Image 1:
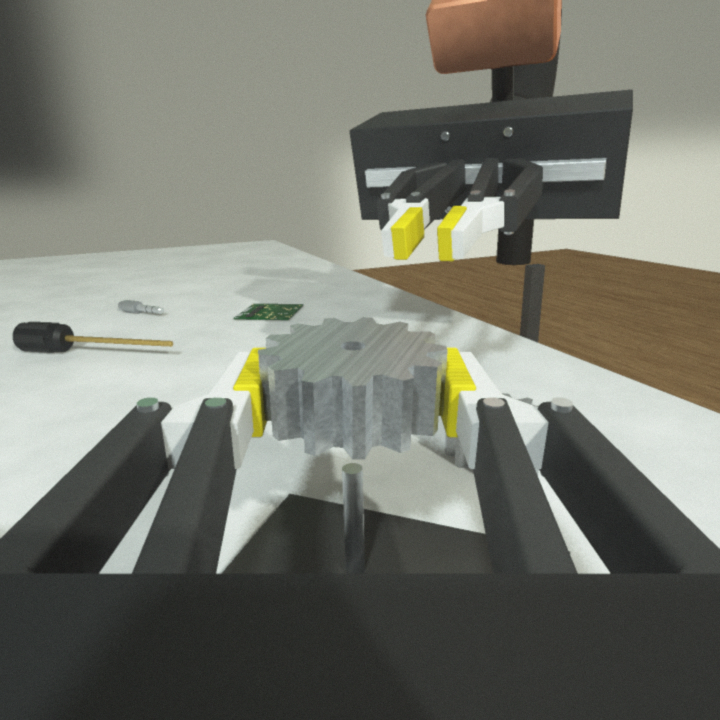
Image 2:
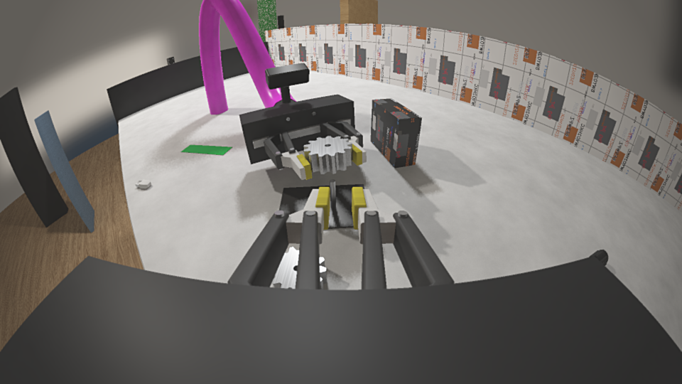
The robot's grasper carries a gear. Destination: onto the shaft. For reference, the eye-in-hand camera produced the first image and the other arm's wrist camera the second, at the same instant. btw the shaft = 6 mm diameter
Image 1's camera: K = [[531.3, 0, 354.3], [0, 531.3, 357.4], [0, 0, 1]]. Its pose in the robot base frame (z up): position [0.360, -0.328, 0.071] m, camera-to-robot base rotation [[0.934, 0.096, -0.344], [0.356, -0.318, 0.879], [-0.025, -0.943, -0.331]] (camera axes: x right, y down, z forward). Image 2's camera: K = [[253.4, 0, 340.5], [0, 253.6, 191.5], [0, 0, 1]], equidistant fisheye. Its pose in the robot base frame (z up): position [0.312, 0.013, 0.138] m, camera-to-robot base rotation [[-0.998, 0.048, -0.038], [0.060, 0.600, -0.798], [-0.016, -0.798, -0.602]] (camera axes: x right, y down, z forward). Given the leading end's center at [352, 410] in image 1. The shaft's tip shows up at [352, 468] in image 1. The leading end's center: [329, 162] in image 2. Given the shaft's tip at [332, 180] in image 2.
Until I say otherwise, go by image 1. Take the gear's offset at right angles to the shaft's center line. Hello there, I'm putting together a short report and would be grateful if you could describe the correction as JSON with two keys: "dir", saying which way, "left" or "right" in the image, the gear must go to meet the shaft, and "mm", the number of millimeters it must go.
{"dir": "left", "mm": 1}

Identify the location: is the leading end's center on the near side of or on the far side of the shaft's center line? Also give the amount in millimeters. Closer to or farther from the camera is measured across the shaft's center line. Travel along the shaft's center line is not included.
Near side, 4 mm

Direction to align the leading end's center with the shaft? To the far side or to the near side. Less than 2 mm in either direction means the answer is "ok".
Far side

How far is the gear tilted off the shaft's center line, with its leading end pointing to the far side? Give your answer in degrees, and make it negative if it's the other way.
+3

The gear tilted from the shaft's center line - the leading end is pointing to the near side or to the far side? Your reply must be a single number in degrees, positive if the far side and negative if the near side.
+3
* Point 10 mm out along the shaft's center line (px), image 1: [351, 437]
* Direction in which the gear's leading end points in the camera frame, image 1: [0.00, 0.92, 0.38]
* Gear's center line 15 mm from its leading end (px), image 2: [328, 148]
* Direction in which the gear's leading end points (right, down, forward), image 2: [0.06, 0.82, 0.57]
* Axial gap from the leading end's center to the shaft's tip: 20 mm
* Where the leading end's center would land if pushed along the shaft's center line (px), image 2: [330, 178]
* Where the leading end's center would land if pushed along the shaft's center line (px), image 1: [354, 476]

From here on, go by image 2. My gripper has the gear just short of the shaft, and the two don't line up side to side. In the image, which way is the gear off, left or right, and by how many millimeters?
Left, 2 mm

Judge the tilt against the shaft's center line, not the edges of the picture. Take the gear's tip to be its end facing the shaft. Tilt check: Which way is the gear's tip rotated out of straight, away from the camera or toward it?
The tip is rotated 2° toward the camera.

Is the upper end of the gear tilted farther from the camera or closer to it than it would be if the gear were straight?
farther
